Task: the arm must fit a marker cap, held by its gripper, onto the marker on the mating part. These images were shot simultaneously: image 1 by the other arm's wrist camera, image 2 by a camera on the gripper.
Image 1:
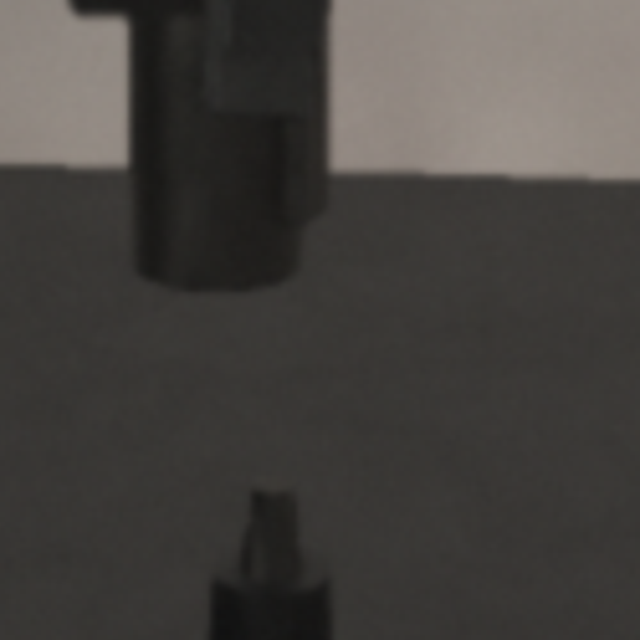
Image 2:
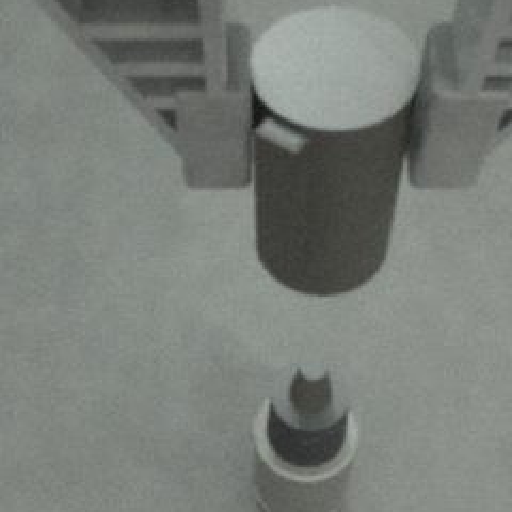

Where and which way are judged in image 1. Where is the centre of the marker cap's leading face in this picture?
(218, 263)
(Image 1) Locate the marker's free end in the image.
(273, 484)
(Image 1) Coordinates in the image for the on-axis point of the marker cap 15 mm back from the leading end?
(217, 126)
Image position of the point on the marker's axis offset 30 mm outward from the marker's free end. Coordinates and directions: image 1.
(277, 225)
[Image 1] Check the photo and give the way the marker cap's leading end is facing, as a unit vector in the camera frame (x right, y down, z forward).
[-0.02, 0.92, 0.40]
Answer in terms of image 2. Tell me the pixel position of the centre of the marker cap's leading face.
(321, 241)
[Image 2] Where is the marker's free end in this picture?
(313, 367)
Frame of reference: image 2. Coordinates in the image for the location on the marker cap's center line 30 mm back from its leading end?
(333, 80)
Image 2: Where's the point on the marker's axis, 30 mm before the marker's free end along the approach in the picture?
(326, 264)
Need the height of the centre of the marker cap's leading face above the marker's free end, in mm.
26.0 mm
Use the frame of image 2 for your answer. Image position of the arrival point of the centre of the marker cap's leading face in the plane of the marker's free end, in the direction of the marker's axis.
(311, 333)
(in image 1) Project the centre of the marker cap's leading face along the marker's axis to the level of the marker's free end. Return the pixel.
(216, 487)
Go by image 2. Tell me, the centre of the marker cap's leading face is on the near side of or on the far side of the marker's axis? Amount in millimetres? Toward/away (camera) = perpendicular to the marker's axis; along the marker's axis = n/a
Far side, 6.2 mm
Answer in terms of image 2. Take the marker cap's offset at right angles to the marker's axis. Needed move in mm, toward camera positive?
6.2 mm
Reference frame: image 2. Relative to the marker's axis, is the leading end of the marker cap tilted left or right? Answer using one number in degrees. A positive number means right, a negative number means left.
1
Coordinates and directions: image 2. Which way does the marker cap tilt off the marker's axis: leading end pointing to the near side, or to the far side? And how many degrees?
Near side, 1°
